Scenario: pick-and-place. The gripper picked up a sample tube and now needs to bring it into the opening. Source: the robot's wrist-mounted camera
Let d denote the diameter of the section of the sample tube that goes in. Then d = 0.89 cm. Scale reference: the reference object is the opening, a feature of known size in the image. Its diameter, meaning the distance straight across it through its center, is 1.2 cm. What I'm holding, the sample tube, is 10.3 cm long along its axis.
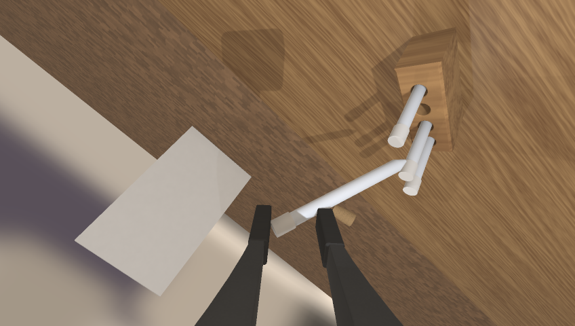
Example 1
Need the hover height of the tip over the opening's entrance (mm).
58.4

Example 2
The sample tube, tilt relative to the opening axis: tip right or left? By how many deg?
31° right

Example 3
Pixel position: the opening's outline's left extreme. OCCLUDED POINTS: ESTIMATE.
(414, 107)

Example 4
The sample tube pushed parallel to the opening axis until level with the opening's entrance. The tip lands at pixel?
(426, 108)

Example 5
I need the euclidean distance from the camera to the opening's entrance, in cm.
24.6 cm

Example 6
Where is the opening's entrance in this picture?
(422, 109)

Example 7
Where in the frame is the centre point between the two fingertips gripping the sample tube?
(293, 216)

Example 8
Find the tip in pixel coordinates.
(405, 160)

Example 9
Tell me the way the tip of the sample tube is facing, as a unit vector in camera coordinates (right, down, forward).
[0.88, -0.40, 0.25]

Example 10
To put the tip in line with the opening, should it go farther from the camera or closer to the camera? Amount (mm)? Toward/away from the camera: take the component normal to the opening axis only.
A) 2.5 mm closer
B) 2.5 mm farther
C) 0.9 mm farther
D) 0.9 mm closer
B

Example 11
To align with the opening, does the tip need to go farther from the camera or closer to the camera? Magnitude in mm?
2.5 mm farther

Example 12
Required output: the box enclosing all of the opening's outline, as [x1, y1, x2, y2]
[414, 103, 430, 115]
